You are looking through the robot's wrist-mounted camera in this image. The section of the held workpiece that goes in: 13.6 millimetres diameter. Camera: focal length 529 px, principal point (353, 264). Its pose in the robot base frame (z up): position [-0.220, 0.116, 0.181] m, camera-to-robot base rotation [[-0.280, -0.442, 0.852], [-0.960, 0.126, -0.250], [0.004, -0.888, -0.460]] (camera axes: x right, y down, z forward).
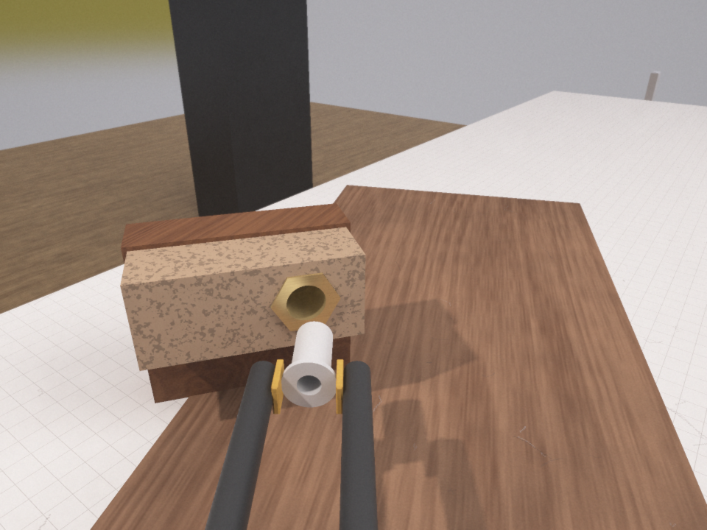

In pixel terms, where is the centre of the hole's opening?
(306, 303)
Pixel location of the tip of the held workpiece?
(314, 336)
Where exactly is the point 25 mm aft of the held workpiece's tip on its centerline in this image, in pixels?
(309, 379)
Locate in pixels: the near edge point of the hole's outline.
(300, 287)
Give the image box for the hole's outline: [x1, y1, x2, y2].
[286, 285, 325, 320]
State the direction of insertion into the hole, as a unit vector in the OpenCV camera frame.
[-0.28, -0.44, 0.85]
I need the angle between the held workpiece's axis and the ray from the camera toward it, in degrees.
34 degrees
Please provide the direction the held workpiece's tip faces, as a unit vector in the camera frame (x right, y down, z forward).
[0.00, -0.44, 0.90]
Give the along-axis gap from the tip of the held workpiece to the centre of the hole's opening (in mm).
12 mm
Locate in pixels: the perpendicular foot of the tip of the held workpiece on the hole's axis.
(313, 319)
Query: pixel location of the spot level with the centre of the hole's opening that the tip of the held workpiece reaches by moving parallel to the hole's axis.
(308, 320)
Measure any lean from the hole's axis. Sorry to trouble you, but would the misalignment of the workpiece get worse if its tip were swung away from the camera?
Yes
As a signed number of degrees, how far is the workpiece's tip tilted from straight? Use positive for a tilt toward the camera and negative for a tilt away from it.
-6°
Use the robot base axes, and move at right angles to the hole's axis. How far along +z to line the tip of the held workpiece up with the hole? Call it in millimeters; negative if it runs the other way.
8
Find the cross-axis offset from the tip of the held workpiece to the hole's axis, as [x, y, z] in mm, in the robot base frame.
[0.0, 0.4, 7.8]
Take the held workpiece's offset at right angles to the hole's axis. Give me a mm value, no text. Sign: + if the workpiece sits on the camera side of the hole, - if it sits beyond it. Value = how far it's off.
-8
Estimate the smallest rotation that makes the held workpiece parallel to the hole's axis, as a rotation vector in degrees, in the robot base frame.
[0, -2, 16]
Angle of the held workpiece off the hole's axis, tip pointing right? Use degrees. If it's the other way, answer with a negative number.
15
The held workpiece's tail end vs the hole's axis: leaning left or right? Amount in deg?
left, 15 degrees
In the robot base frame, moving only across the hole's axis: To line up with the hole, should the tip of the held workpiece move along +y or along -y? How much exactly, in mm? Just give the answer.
0 mm
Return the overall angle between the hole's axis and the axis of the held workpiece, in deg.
16 degrees
